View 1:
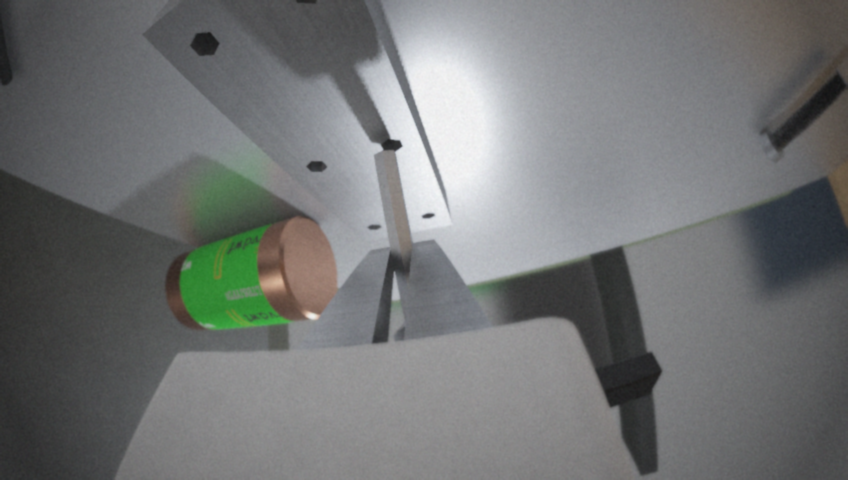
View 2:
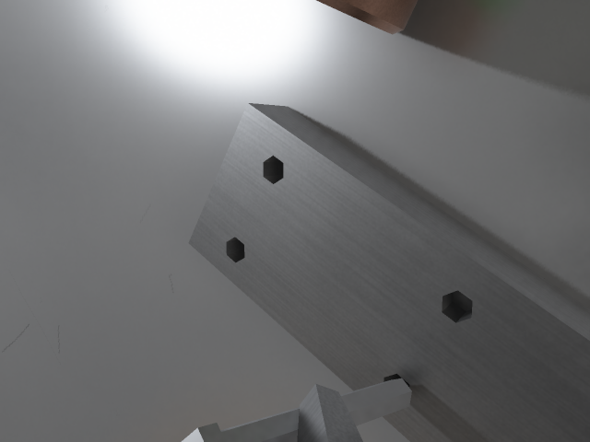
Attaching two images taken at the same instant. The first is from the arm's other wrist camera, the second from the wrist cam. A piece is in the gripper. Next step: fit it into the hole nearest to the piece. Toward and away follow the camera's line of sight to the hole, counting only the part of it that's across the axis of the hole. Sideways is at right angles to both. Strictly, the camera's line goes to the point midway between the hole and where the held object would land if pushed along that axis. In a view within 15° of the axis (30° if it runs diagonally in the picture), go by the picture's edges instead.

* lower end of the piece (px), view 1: (384, 153)
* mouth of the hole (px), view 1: (391, 145)
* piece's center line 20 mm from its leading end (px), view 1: (395, 209)
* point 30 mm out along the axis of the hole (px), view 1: (399, 222)
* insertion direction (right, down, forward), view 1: [-0.12, -0.93, 0.35]
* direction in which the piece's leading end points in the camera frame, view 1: [-0.19, -0.98, 0.06]
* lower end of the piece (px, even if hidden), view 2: (400, 392)
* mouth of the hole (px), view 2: (396, 388)
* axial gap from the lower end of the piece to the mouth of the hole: 3.9 mm
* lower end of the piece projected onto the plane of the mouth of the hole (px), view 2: (405, 386)
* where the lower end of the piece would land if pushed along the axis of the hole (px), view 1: (384, 144)
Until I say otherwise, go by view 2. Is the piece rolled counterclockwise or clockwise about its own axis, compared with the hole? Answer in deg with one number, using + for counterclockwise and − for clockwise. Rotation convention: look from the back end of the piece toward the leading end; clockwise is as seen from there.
-3
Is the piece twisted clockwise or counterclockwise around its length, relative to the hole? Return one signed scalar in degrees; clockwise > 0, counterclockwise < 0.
3
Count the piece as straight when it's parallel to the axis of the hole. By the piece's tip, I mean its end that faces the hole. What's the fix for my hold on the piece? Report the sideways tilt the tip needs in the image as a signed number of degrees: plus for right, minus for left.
-18°
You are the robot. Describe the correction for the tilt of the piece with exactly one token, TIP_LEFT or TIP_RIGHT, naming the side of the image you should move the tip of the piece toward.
TIP_LEFT
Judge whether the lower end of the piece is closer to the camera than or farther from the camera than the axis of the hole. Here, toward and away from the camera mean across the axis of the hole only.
closer
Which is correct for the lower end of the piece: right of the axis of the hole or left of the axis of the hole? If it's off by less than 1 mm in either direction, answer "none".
right
